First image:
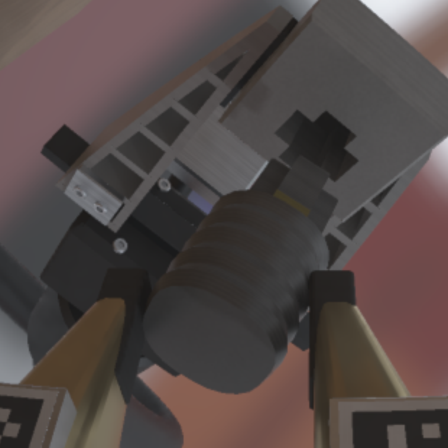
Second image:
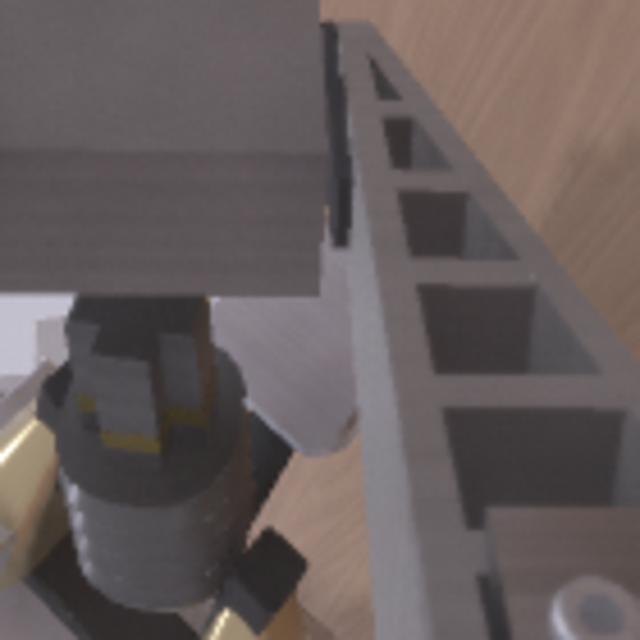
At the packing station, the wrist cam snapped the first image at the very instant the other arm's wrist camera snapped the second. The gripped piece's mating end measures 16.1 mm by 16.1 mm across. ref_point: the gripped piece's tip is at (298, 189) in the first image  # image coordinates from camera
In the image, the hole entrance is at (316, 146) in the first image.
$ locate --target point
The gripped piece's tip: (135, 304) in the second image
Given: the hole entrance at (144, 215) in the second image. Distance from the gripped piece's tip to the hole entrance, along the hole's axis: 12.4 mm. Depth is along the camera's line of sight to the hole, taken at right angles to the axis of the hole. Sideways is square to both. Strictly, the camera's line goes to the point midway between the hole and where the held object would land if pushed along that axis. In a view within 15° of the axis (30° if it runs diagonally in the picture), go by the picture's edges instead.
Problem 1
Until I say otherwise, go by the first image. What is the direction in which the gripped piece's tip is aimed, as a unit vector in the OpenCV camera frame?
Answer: [0.30, -0.54, 0.79]

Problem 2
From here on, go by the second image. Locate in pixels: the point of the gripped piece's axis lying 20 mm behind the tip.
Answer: (151, 411)

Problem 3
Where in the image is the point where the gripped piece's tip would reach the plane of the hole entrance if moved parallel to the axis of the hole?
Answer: (132, 231)

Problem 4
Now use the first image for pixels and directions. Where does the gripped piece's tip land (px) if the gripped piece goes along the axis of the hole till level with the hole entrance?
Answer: (313, 156)

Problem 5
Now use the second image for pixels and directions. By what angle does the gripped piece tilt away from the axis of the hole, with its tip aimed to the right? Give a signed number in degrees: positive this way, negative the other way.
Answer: -4

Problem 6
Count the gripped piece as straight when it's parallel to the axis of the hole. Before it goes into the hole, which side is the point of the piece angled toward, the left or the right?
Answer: It's angled toward the left.

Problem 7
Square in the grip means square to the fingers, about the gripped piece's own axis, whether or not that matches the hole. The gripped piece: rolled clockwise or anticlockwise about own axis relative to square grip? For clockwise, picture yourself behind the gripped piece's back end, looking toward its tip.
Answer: Clockwise

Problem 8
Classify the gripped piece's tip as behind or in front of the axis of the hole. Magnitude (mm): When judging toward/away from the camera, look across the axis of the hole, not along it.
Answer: 2 mm in front

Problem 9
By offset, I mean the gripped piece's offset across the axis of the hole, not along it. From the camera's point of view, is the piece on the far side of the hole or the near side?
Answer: The near side

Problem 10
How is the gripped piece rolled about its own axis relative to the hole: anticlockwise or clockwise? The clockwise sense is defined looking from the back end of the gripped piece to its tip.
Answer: Anticlockwise

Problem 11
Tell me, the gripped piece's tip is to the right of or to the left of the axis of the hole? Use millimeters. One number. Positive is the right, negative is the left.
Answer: -1
